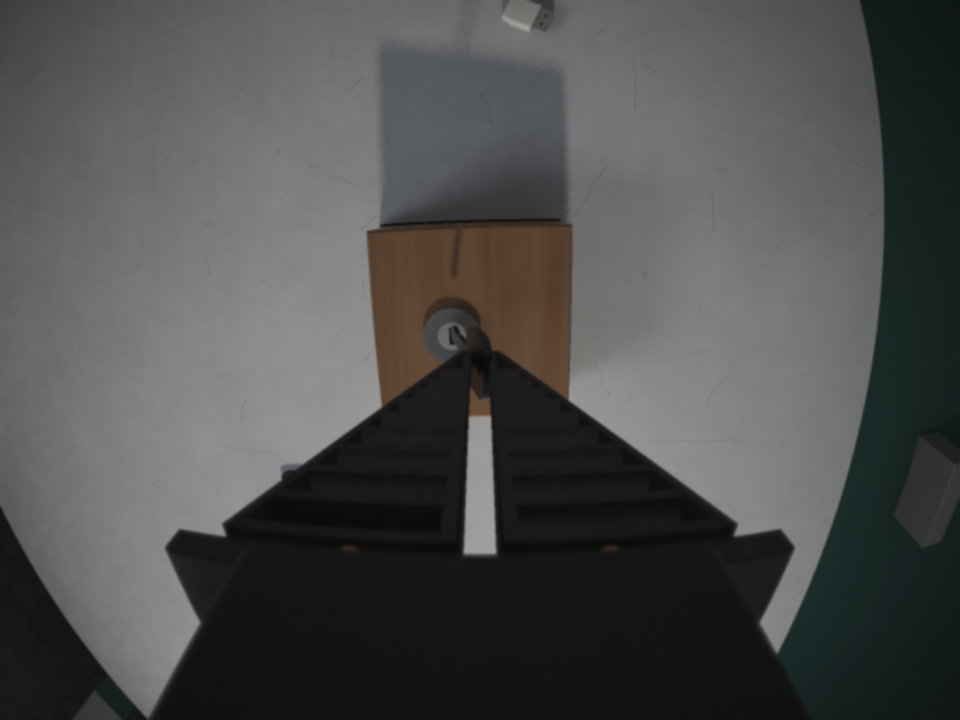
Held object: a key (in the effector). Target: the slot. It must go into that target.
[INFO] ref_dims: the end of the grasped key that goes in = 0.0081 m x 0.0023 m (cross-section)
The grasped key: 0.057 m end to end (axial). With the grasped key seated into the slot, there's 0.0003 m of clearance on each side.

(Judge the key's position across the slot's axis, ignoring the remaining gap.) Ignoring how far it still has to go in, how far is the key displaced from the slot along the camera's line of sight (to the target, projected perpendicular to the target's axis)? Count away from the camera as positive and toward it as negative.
-6 mm
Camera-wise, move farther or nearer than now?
Farther
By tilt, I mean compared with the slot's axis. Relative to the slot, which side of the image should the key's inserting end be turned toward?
Right
